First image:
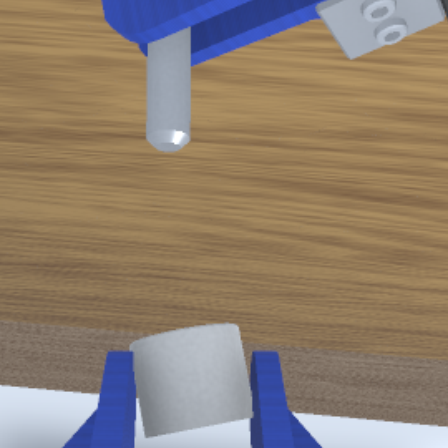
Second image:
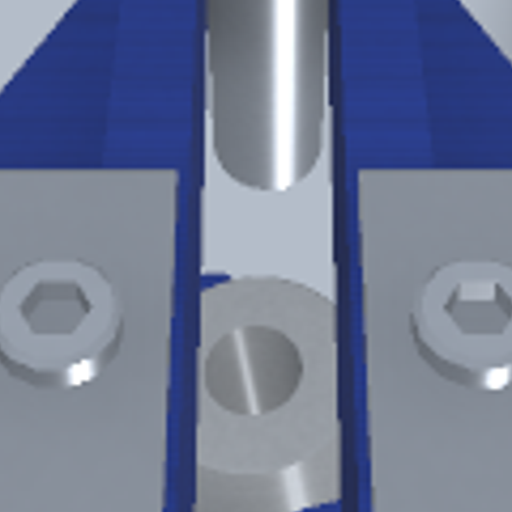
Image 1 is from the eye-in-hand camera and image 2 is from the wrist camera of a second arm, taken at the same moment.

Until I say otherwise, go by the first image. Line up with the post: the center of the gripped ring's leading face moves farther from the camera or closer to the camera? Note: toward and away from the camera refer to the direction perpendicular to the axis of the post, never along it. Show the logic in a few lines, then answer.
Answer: The first image: leading end at (183, 335), post at (168, 147)
The second image: leading end at (253, 369), post at (267, 149)
Let g be the gap along the axis, d the offset away from the first image's camera, and s the offset to the right in the first image
s ≈ 2.5 mm
In the first image it looks 27.1 mm out along the axis: 0.93 g + 0.36 d = 27.1
In the second image it looks -1.1 mm across the axis (right is positive): 0.88 d + 0.48 s = -1.1
Solving: g = 30.2 mm, d = -2.6 mm
Final answer: Farther
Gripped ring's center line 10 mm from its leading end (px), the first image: (196, 401)
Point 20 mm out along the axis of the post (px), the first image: (167, 272)
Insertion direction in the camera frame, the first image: [0.00, -0.99, 0.15]
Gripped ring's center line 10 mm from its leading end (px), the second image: (266, 433)
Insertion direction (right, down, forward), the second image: [0.00, -0.60, -0.80]
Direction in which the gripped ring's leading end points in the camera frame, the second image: [-0.10, -0.71, -0.69]
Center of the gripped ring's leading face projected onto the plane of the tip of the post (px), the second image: (250, 200)
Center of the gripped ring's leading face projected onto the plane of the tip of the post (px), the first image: (184, 141)
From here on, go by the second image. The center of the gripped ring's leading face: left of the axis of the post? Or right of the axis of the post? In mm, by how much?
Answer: Left, 1.1 mm
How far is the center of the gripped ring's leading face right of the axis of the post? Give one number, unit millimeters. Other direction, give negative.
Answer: -1.1
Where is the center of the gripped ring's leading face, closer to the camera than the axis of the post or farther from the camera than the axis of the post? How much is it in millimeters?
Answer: Closer, 3.5 mm
